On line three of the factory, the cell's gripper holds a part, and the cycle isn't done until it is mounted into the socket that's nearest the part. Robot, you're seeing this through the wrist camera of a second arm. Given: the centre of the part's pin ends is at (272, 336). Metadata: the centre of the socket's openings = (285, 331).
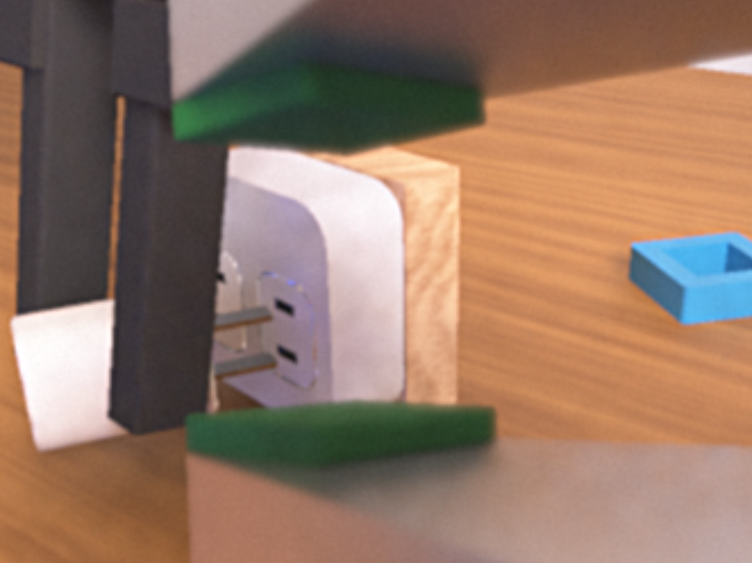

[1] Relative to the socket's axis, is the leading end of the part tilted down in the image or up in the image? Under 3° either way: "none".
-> down
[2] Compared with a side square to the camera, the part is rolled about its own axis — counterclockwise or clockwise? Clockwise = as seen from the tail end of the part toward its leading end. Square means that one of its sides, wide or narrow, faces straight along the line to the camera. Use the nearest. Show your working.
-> Across its leading end, its midline runs from (270, 310) to (275, 362)
Square to the camera, that would run from (267, 307) to (278, 364)
So it's rolled about 26° clockwise
=> clockwise
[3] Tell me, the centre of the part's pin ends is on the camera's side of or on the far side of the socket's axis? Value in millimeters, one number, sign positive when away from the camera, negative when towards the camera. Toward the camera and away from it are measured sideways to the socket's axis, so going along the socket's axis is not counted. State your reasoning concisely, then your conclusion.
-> Leading end at (272, 336), socket at (285, 331)
Gap along the axis ≈ 2.2 mm
Pushed straight in, it lands at (279, 333)
Its miss has a component of 6.5 px away from the camera
Scale that way ≈ 2.18 px/mm
Offset = 6.5 / 2.18 = 3.0 mm
=> 3.0
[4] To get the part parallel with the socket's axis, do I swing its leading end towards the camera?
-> no
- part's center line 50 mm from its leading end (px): (64, 377)
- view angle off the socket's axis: 58°
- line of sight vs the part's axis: 78°
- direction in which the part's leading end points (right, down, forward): [0.94, -0.19, 0.30]
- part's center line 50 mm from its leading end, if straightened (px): (89, 405)
